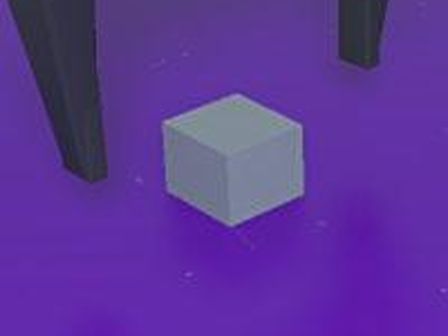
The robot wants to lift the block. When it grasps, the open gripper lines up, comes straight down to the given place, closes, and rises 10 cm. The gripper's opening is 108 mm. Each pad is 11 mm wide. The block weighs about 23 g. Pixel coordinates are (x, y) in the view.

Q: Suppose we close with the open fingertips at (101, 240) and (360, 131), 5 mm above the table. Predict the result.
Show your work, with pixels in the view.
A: Way in: clear.
The fingers overlap it by 20 mm from their tips.
Width at the pads: 30 mm
Once gripped, the pads press on it head-on.
Weight: about 23 g
Center of mass: (233, 158), 2 mm horizontally from the middle of where it's gripped
The pads can hold that.
Answer: It's held firmly, and lifts cleanly.
